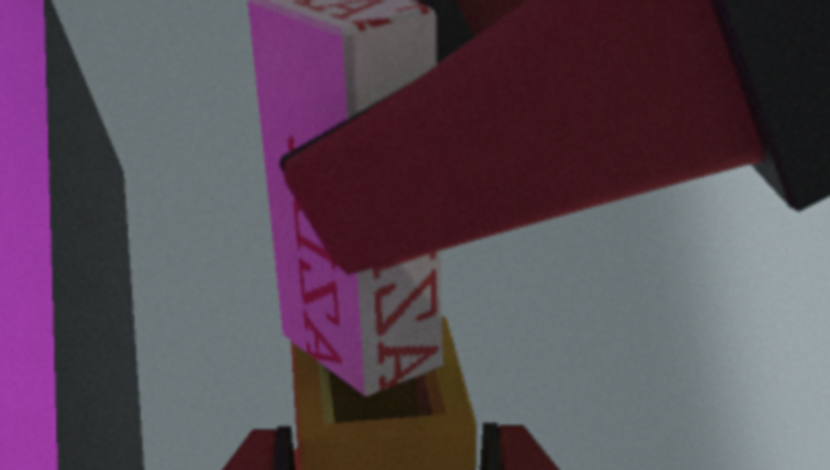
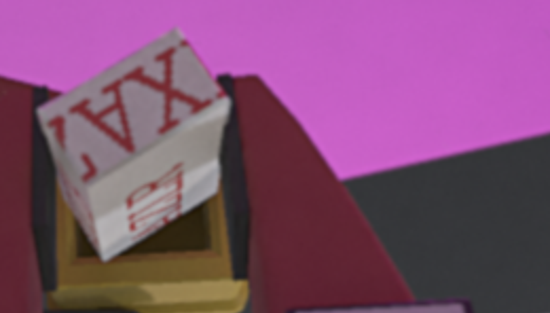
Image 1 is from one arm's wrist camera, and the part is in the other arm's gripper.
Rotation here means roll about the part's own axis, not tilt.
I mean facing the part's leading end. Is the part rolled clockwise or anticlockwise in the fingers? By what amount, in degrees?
clockwise, 28.8 degrees
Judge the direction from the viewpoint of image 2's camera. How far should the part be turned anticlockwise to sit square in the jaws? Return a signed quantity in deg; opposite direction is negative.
-28.8
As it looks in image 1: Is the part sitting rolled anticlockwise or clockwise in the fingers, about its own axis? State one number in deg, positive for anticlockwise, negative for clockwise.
28.8
